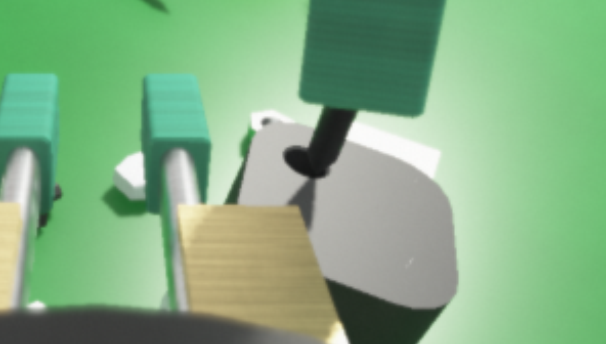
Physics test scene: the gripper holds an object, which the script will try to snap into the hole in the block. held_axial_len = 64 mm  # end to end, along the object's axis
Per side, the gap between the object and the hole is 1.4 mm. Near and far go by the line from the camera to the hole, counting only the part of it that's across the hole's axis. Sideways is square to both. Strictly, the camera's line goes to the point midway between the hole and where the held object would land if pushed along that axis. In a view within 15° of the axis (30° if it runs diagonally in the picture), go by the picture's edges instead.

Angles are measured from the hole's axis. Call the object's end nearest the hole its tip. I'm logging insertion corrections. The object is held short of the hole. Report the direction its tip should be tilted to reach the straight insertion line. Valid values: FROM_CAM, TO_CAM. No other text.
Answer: TO_CAM
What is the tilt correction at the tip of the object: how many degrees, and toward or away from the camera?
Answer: 28° toward the camera
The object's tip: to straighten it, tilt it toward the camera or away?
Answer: Toward, by 28°.
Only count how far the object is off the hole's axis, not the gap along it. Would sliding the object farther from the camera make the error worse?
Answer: No
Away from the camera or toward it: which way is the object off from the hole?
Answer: toward
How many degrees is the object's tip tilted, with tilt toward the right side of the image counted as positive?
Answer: 3°
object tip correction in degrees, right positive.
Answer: -3
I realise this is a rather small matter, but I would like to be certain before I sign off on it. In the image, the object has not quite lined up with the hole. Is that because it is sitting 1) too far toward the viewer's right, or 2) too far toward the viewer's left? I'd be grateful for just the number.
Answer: 1
